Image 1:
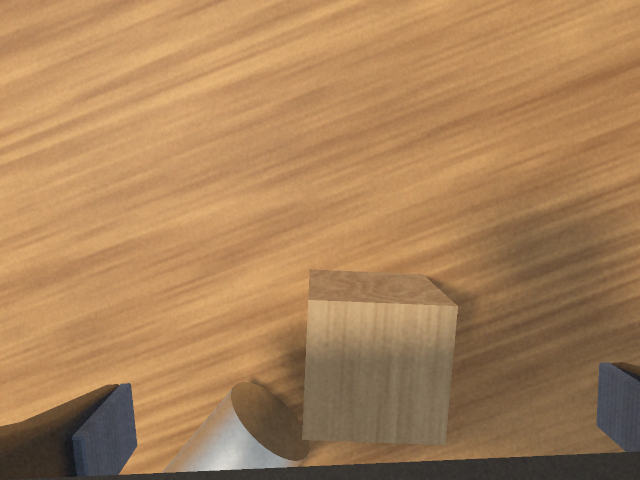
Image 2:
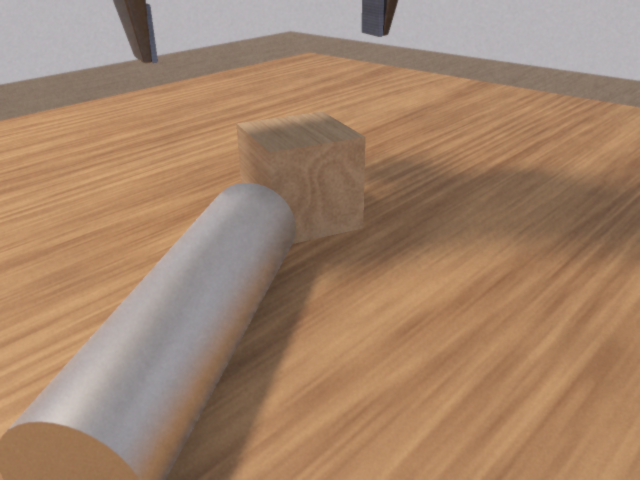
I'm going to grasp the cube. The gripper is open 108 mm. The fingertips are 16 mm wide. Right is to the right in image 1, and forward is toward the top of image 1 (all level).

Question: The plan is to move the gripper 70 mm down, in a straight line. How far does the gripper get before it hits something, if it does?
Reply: All the way

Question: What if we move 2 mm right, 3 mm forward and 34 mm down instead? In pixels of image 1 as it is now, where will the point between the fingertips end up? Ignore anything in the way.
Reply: [361, 339]

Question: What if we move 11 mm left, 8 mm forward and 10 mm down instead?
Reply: [319, 356]
